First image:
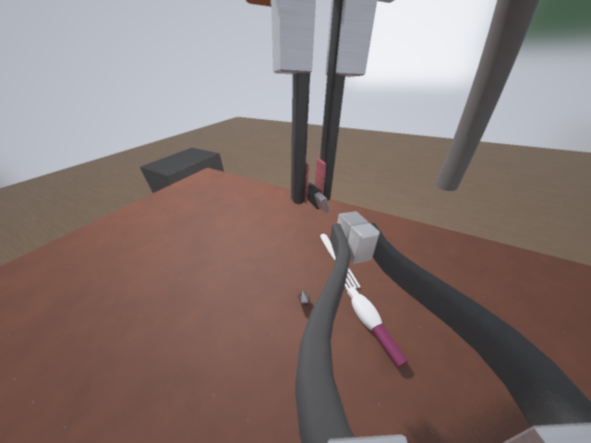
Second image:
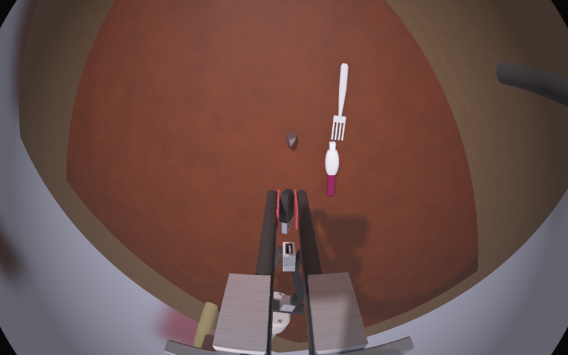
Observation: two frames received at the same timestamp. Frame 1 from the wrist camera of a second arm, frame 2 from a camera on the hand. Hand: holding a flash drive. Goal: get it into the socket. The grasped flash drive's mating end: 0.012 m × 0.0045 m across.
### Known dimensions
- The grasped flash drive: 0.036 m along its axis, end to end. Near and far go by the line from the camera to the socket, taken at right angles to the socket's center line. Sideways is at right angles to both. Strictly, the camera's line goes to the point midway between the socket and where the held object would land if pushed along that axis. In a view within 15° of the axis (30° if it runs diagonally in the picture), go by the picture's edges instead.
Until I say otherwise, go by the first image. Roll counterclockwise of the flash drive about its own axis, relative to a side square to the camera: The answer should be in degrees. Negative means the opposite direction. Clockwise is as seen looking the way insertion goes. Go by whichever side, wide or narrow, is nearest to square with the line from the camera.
25
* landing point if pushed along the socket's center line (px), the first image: (342, 223)

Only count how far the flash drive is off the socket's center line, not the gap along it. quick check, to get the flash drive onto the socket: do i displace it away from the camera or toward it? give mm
away from the camera, 3.0 mm

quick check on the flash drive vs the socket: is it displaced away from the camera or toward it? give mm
toward the camera, 3.0 mm
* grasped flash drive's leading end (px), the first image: (325, 205)
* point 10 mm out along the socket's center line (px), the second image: (289, 240)

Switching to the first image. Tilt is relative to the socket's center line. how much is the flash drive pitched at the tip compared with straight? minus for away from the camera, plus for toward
+3°
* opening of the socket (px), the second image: (289, 248)
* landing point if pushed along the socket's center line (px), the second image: (286, 250)
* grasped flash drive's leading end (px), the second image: (286, 230)
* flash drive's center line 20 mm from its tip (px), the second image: (286, 209)

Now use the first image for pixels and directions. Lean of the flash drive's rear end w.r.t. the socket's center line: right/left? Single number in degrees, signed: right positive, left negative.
-3
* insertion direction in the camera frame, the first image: [0.30, 0.51, -0.81]

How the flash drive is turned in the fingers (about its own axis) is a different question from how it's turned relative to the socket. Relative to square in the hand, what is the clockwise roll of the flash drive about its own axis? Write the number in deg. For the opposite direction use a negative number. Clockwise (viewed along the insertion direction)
22
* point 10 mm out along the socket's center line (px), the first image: (337, 217)

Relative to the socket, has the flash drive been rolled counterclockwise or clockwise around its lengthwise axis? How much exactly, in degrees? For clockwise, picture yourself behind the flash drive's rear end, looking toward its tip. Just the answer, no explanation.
22° clockwise
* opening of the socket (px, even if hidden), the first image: (344, 225)
